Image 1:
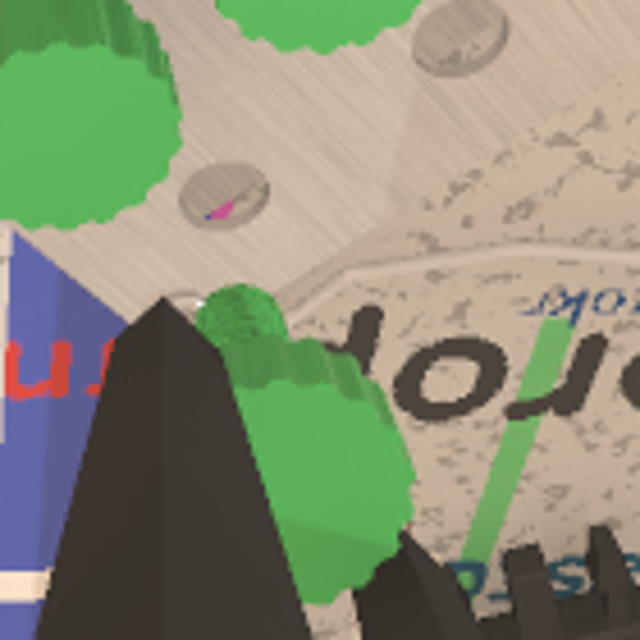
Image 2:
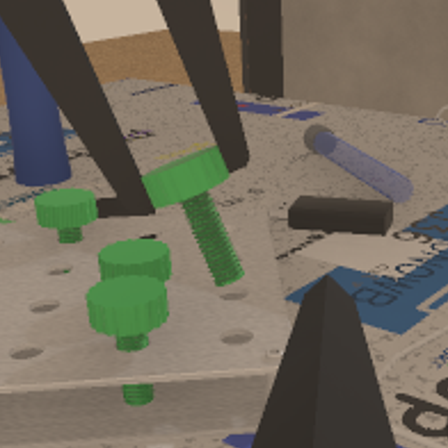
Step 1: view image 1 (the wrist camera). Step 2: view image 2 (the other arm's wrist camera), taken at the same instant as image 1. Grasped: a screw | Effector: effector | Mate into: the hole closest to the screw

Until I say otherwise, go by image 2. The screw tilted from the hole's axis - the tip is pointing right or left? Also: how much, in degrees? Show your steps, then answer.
Tip at (230, 279)
30 mm back along its center line: (180, 164)
If it were straight, that would be at (223, 158)
The difference has a component of 43.8 px left
At about 4.4 px/mm, that's 43.8 / 4.4 = 10.0 mm
Its rear end leans asin(10.0 / 30) = 19° that way, so its tip points right
Answer: right, 19°

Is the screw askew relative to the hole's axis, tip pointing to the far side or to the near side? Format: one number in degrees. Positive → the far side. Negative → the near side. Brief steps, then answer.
If it were straight, the screw would be seen about 66° from end-on
It's seen about 77° from end-on
Its rear end leans 77 - 66 = 11° to the far side, so its tip points to the near side
Answer: -11

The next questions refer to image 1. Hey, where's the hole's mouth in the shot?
(224, 196)

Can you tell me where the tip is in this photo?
(238, 323)

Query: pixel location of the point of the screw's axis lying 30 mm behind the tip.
(280, 495)

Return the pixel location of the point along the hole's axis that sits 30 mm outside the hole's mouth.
(284, 438)

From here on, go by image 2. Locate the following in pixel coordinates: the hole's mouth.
(236, 336)

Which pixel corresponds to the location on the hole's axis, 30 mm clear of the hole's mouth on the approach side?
(229, 224)

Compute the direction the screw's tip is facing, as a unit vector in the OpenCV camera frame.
[0.37, 0.89, 0.28]

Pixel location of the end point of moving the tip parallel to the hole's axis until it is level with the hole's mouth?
(234, 339)

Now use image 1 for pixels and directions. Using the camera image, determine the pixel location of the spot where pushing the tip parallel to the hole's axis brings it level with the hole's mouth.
(208, 200)

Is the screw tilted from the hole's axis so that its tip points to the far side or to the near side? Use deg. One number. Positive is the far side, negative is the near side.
22
